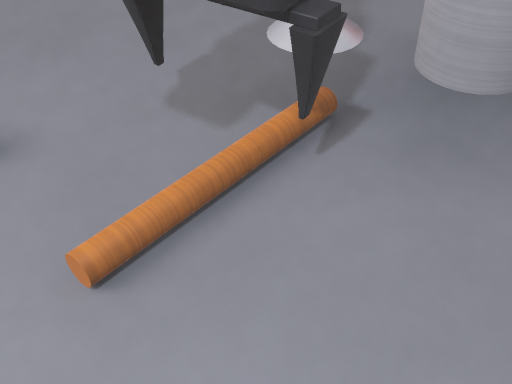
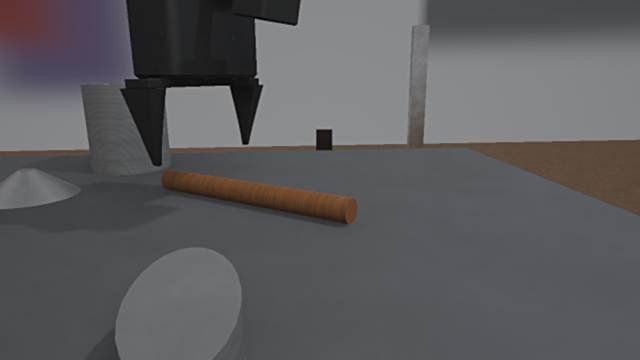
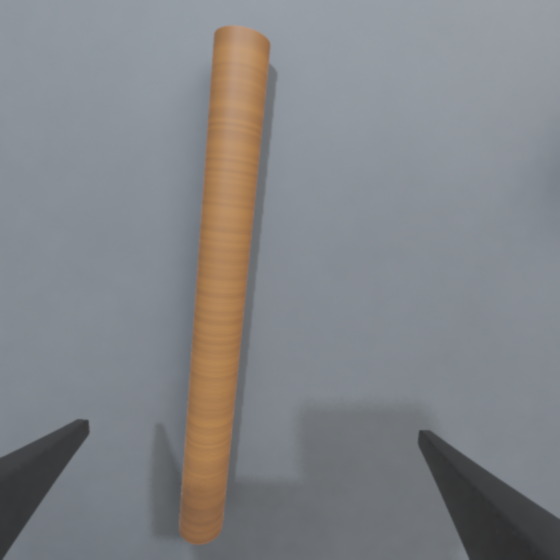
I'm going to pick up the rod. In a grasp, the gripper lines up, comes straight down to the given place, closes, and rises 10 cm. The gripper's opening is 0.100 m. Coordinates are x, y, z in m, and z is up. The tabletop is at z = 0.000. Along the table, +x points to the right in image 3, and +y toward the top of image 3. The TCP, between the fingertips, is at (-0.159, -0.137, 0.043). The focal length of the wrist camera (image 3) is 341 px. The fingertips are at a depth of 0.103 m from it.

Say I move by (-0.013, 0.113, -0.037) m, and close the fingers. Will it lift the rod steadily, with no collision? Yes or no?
Yes
